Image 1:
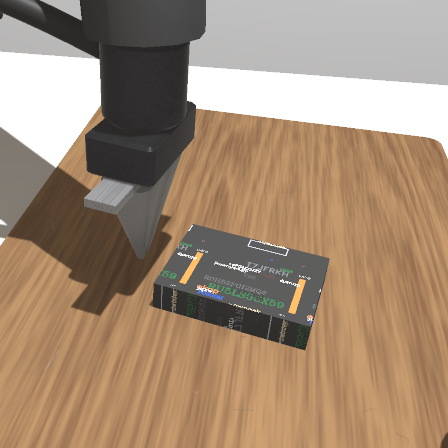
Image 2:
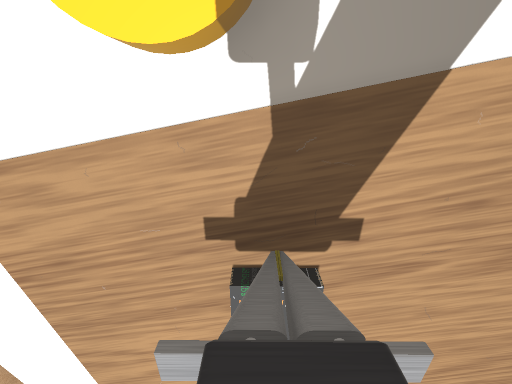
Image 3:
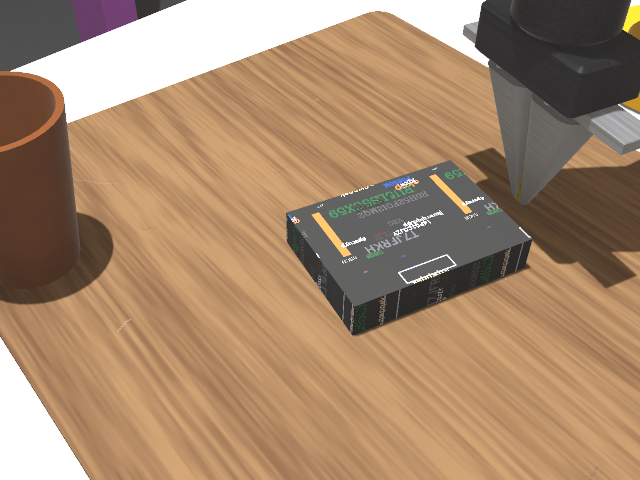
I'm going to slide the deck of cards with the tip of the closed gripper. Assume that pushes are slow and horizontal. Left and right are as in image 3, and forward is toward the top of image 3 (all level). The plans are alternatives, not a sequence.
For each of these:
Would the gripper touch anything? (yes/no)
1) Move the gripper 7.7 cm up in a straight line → no
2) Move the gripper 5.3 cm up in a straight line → no
